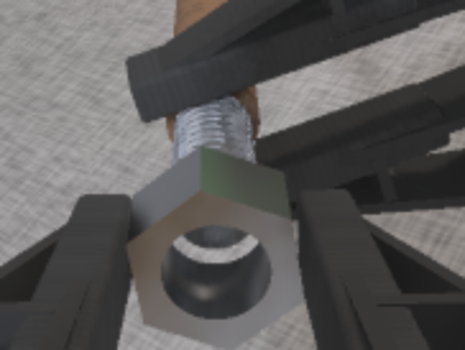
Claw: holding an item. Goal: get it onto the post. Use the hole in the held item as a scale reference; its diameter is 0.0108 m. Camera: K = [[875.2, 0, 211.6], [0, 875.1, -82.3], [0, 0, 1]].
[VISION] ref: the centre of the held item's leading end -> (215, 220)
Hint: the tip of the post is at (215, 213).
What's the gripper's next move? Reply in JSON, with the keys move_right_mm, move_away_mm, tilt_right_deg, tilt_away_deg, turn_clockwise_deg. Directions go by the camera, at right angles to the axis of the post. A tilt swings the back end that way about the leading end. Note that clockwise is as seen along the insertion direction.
{"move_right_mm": 0.0, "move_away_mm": 0.0, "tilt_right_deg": 0, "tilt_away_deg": 0, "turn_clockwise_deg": 0}
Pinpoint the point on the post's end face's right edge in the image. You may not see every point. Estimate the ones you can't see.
(259, 212)
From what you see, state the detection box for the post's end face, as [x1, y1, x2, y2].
[170, 173, 259, 251]
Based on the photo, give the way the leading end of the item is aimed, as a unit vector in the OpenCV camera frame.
[-0.01, -0.27, 0.96]
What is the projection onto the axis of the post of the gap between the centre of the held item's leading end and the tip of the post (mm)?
1.3
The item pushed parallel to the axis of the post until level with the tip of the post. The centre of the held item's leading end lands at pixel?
(215, 213)
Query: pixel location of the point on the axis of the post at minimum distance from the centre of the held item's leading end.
(215, 220)
